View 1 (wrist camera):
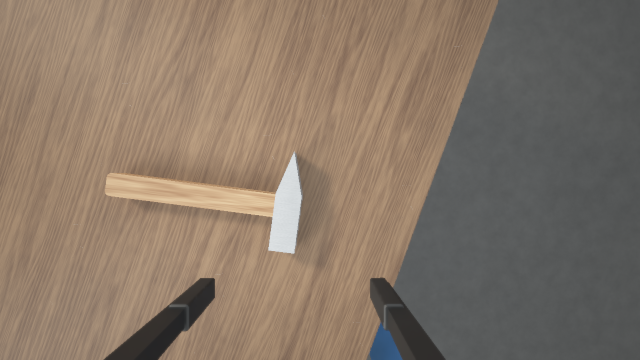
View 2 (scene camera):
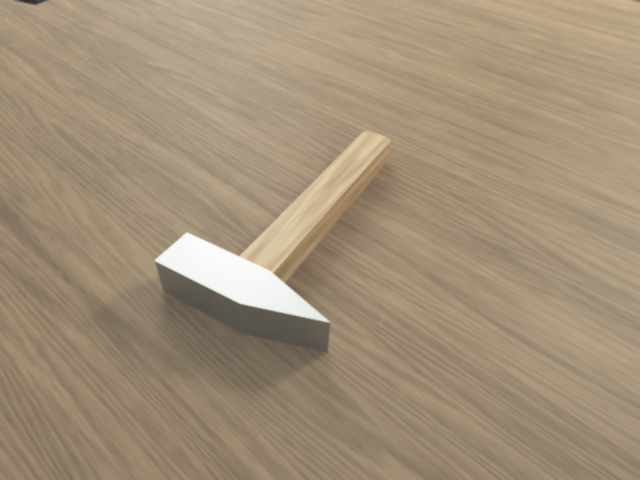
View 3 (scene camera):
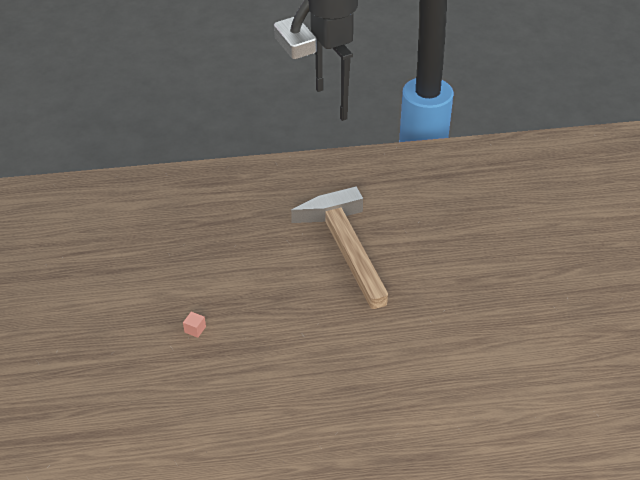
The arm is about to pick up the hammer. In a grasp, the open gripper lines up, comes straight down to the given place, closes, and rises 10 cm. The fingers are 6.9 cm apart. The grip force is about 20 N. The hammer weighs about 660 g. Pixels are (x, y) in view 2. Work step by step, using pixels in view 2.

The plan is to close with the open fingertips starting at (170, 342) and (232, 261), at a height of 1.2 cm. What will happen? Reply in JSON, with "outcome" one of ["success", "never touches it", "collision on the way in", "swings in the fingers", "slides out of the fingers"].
Way in: clear.
The fingers overlap it by 1.7 cm from their tips.
Width at the pads: 2.8 cm
Once gripped, the pads press on it head-on.
Weight: about 660 g
Center of mass: (243, 279), 1.8 cm horizontally from the middle of where it's gripped
The pads can hold that.
Answer: {"outcome": "success"}
